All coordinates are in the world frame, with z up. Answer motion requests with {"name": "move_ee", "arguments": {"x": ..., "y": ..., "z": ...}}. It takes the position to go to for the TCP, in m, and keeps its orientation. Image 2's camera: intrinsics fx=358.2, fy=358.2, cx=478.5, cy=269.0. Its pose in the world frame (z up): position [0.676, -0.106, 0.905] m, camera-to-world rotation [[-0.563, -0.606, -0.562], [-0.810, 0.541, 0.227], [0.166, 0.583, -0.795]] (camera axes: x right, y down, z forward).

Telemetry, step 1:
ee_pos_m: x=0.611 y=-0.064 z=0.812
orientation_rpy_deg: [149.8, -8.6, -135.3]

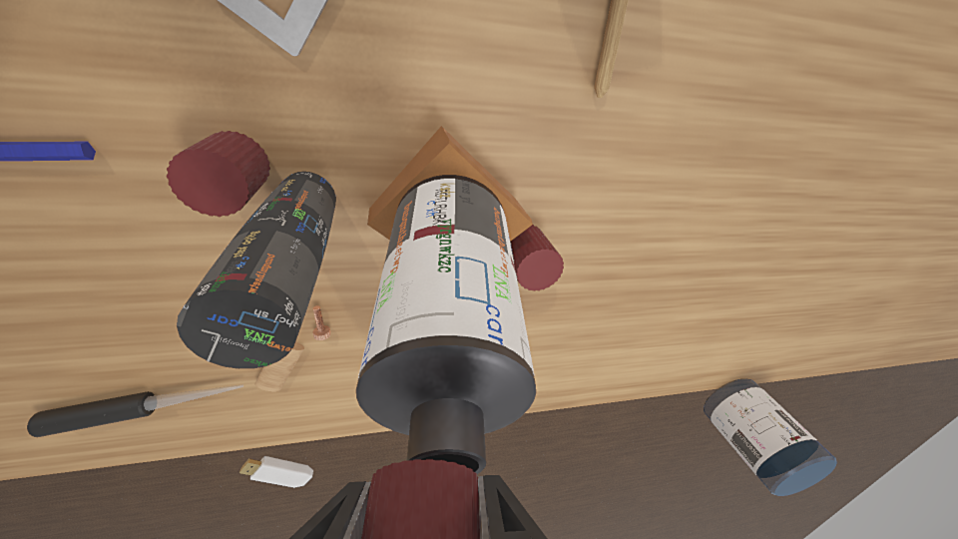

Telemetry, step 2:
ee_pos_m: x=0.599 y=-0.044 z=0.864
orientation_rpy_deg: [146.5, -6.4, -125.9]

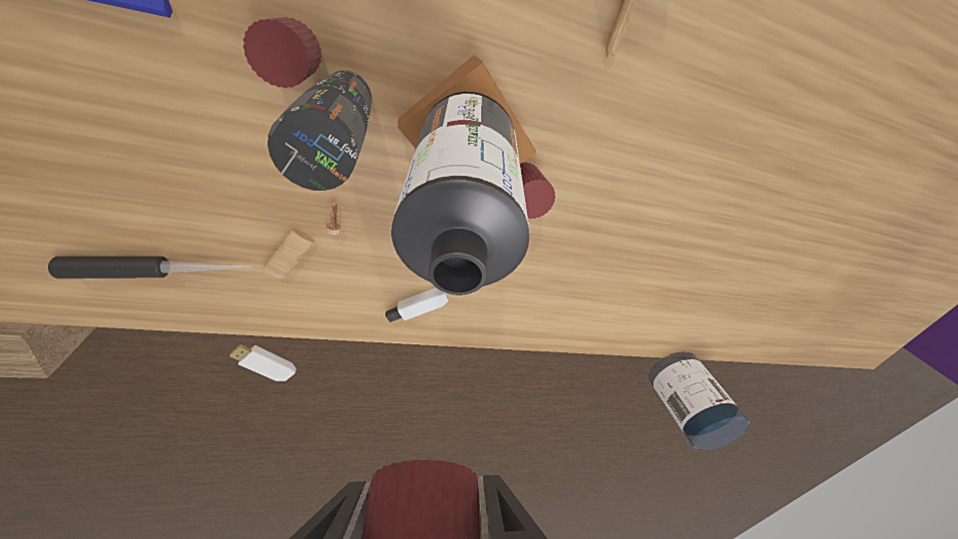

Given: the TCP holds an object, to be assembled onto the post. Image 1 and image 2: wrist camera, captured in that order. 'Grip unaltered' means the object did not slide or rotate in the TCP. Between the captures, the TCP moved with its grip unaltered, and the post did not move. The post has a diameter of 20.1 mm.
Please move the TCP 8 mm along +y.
{"name": "move_ee", "arguments": {"x": 0.599, "y": -0.036, "z": 0.864}}
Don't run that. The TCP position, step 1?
x=0.611 y=-0.064 z=0.812
